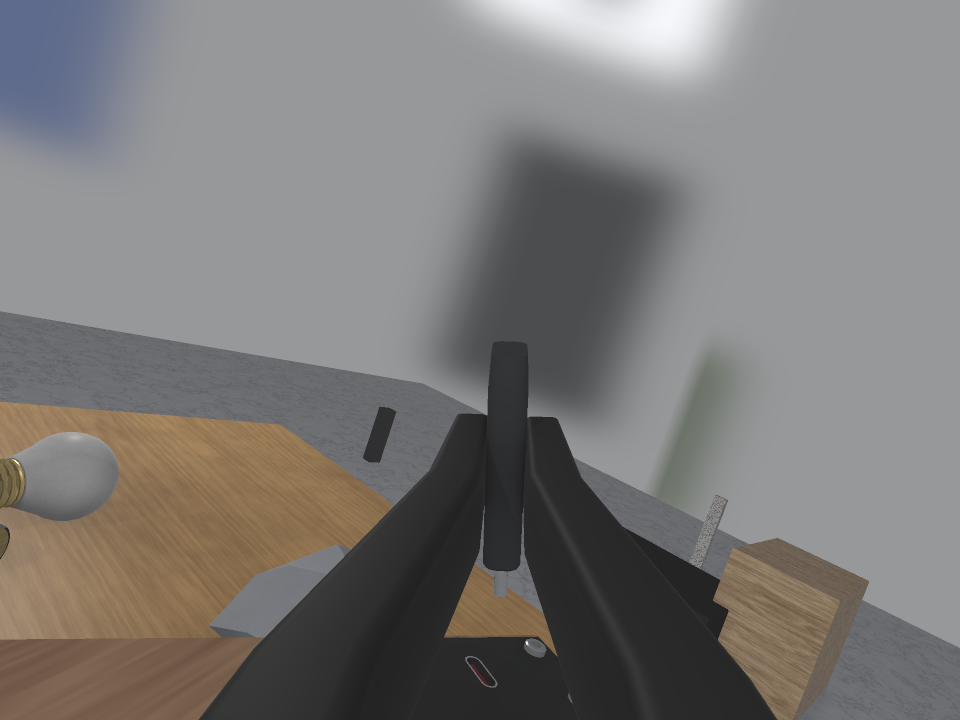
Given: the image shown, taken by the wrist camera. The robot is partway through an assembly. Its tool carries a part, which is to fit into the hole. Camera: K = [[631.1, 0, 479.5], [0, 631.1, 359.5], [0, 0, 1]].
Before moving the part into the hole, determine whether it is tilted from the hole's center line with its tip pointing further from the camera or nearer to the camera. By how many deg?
13.2° further
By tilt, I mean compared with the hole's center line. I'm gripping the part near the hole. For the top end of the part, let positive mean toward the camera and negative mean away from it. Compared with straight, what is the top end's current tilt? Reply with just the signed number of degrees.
13.2
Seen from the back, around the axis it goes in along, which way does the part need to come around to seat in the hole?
Counterclockwise
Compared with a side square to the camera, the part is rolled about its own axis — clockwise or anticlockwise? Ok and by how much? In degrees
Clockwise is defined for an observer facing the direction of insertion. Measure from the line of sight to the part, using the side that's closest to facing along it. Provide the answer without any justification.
0.0°
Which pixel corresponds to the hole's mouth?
x=480, y=671
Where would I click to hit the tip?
x=500, y=585
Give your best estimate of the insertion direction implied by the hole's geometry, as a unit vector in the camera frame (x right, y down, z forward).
[-0.32, 0.94, 0.08]
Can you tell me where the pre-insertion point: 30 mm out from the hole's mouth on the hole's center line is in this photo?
x=530, y=529
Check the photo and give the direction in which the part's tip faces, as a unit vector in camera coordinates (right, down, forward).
[-0.03, 0.97, 0.25]
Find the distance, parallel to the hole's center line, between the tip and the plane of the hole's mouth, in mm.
17.5 mm
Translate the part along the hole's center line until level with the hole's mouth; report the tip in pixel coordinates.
x=471, y=666
